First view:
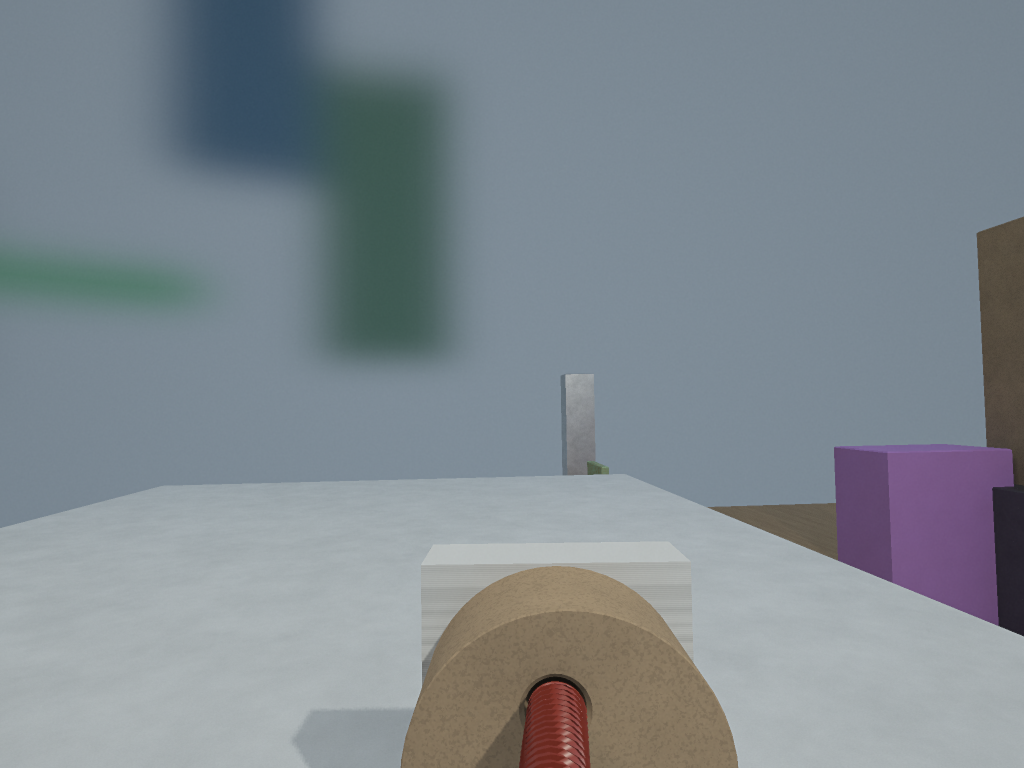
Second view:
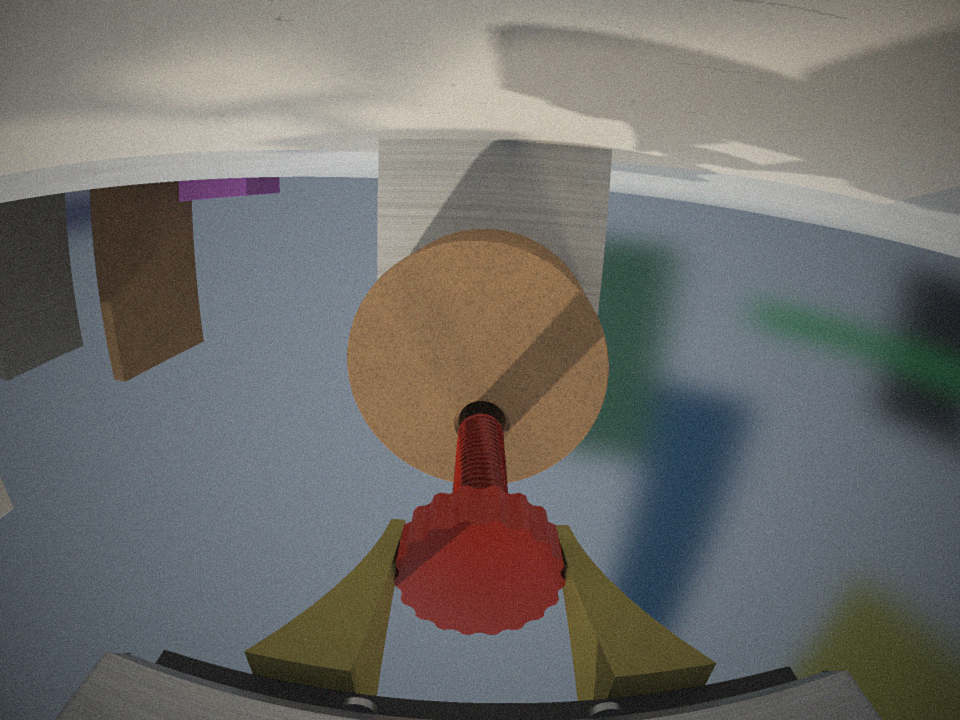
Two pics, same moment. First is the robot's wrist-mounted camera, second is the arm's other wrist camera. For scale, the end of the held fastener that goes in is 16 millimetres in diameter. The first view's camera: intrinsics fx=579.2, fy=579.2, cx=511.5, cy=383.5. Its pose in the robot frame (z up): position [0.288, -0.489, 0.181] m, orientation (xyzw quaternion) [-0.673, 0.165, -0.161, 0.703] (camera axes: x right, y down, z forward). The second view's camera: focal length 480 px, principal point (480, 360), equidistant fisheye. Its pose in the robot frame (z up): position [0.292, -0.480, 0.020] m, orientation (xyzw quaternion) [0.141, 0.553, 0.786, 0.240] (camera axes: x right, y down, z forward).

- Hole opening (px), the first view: (555, 711)
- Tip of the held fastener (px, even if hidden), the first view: (556, 710)
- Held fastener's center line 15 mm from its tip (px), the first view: (555, 743)
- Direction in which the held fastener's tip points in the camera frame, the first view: [0.09, 0.03, 1.00]
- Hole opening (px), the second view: (481, 424)
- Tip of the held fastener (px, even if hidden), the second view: (480, 432)
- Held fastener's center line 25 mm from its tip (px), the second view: (480, 472)
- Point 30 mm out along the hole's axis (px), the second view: (473, 471)
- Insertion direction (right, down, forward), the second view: [0.09, -0.34, 0.93]
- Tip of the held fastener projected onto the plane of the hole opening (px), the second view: (481, 428)
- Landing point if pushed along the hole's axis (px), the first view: (555, 704)
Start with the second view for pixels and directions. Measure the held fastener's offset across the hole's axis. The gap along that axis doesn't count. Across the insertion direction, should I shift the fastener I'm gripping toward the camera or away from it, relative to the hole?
I should shift it toward the camera.
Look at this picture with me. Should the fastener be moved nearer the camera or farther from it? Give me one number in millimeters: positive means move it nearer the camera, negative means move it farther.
+2 mm
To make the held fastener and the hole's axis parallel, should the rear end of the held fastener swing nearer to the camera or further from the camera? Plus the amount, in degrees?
1° further
